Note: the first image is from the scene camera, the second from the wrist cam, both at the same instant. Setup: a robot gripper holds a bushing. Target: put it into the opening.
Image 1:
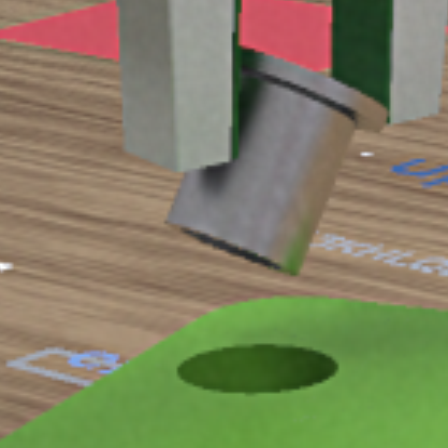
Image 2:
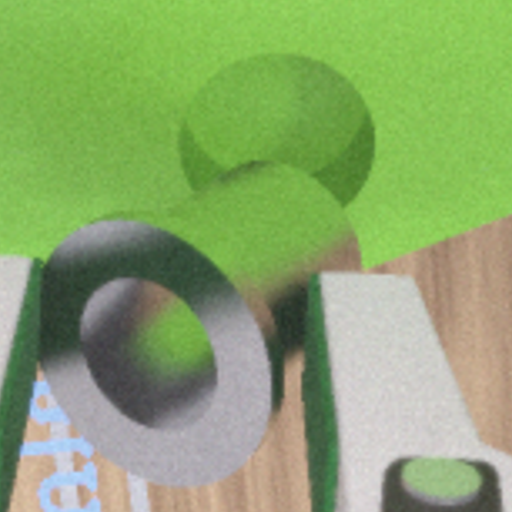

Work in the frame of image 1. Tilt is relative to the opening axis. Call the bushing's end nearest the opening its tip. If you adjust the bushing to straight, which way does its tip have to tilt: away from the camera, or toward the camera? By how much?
Away from the camera, 21 degrees

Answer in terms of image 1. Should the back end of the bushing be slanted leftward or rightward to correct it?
It should be slanted leftward.

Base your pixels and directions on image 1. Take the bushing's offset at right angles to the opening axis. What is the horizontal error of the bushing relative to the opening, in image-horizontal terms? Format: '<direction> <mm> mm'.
left 2 mm

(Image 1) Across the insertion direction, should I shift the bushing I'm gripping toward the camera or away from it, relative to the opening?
I should shift it toward the camera.
